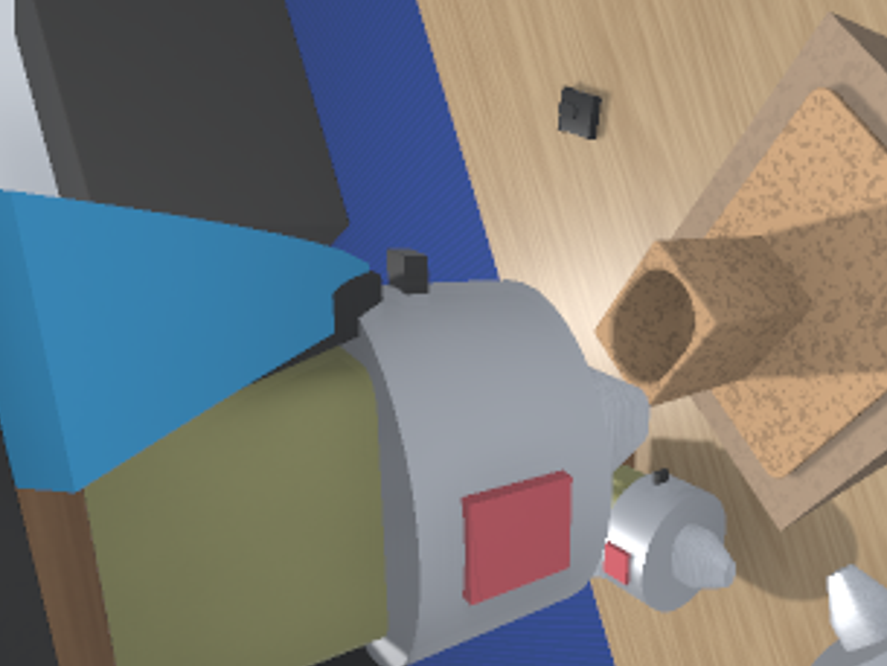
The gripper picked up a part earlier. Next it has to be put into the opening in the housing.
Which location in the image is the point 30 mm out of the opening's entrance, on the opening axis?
(543, 346)
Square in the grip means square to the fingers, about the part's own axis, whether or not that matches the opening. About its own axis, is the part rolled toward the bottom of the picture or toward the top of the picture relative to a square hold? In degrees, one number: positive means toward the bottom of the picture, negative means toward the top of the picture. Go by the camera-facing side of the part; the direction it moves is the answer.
0
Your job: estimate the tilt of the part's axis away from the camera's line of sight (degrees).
55
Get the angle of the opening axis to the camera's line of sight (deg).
47
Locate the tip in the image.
(637, 414)
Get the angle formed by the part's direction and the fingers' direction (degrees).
45
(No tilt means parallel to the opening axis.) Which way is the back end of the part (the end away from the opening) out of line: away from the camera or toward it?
Away from the camera
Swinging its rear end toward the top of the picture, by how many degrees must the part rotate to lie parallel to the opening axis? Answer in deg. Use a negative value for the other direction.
-3
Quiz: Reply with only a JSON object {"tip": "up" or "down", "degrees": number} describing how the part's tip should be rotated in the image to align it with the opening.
{"tip": "up", "degrees": 3}
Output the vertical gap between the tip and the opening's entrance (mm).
19.1
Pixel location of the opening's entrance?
(649, 327)
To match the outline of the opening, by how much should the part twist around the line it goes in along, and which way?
Clockwise, 38°.
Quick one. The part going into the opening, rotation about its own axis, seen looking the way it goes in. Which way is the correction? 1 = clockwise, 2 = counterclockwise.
1
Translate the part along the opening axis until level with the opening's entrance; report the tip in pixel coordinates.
(698, 396)
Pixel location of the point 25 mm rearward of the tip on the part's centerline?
(526, 439)
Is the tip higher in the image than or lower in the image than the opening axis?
lower
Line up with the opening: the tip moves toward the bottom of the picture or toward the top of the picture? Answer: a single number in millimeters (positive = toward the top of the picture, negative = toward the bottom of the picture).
+18.2
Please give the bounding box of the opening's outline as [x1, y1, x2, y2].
[611, 269, 692, 383]
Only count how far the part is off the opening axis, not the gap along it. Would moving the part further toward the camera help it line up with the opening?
No
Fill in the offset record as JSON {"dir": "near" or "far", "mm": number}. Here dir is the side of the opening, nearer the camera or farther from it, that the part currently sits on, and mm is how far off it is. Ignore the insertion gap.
{"dir": "near", "mm": 10.5}
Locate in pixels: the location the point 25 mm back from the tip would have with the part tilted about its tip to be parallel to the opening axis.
(534, 446)
